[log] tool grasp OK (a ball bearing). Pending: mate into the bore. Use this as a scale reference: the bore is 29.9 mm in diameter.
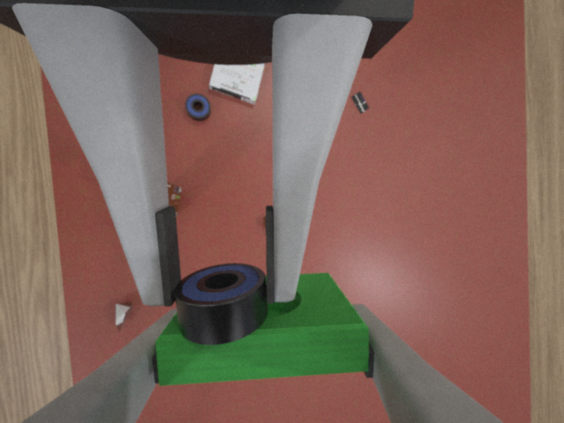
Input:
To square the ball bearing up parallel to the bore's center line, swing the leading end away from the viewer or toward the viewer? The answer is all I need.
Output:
toward

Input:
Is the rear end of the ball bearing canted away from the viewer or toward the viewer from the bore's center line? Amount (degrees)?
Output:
5 degrees toward

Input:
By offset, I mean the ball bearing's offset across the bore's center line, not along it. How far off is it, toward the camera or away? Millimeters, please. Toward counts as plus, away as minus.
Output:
+12.5 mm

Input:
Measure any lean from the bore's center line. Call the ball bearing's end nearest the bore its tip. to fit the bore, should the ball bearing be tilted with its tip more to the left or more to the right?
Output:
left
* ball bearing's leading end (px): (225, 314)
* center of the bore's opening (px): (264, 298)
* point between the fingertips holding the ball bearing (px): (222, 297)
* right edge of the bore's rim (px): (300, 295)
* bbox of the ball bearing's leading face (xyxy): [179, 292, 267, 345]
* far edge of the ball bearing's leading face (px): (227, 292)
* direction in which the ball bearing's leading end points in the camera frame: [0.06, 0.98, 0.19]
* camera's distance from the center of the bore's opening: 10.7 cm
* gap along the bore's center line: 1.7 mm
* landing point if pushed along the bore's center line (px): (225, 318)
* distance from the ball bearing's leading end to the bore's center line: 19.3 mm
